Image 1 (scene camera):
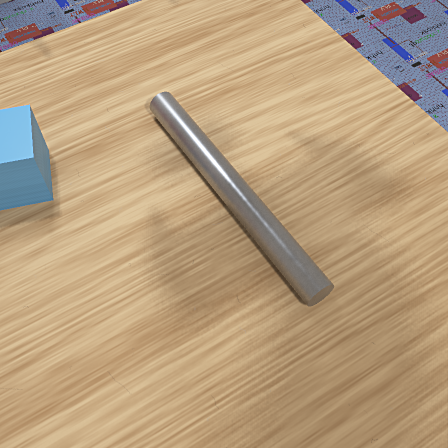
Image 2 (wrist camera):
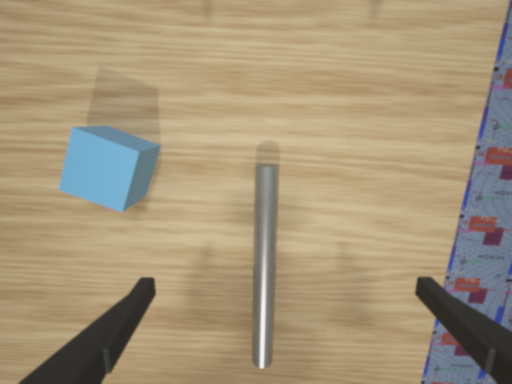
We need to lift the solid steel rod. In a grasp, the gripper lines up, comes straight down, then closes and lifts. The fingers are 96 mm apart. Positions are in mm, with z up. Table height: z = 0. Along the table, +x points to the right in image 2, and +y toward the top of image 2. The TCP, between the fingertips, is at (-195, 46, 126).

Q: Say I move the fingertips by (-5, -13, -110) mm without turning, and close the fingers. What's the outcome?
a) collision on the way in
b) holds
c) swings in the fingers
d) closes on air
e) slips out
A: e
